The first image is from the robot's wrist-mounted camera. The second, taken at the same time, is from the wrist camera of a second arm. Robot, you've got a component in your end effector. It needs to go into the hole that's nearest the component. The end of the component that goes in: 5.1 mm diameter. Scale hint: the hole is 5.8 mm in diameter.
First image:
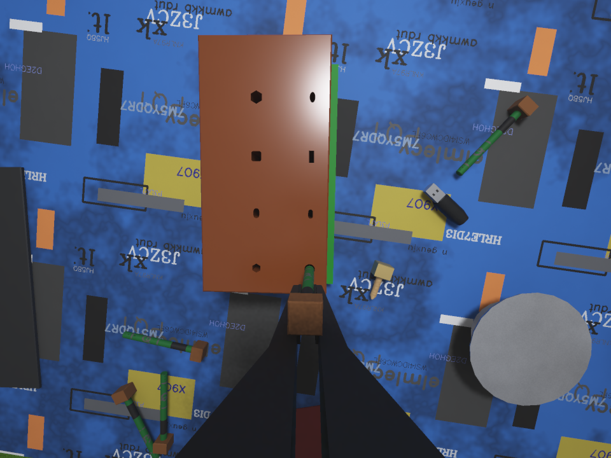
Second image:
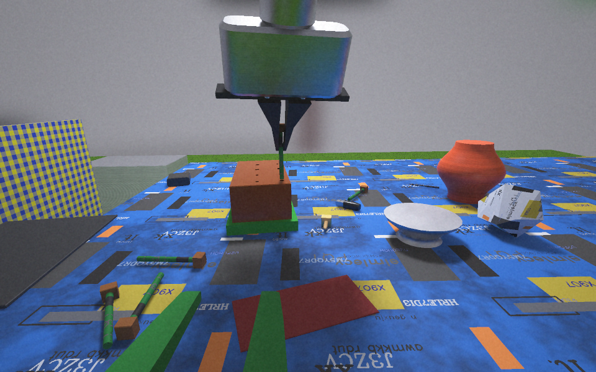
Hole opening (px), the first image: (309, 269)
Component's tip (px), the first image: (309, 270)
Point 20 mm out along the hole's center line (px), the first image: (308, 279)
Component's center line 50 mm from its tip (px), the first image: (306, 302)
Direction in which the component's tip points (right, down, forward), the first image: [0.04, -0.09, 1.00]
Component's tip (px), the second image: (281, 179)
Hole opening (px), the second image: (281, 180)
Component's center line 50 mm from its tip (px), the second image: (280, 136)
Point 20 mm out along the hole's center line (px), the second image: (281, 163)
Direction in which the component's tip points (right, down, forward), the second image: [0.01, 0.96, 0.29]
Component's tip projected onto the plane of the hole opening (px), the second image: (281, 180)
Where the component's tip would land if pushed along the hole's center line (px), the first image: (309, 269)
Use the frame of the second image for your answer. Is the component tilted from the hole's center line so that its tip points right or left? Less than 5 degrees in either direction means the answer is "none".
none
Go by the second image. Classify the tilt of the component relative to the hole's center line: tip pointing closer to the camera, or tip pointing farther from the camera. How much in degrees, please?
0 degrees
